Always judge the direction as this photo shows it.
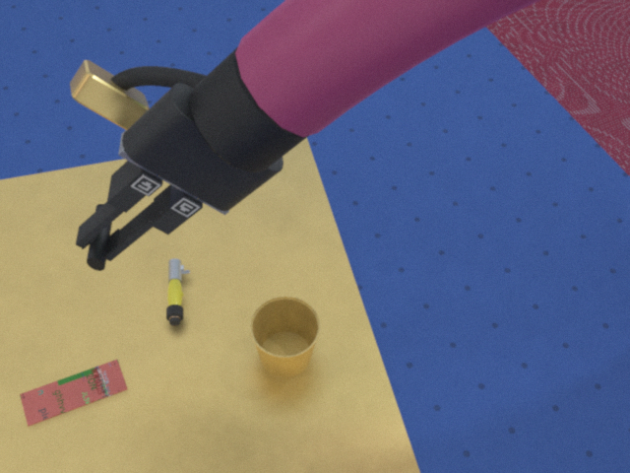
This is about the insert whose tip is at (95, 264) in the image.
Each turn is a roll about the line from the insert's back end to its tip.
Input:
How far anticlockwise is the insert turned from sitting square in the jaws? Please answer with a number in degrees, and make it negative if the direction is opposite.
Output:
-24

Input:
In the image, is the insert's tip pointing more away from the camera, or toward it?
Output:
Toward
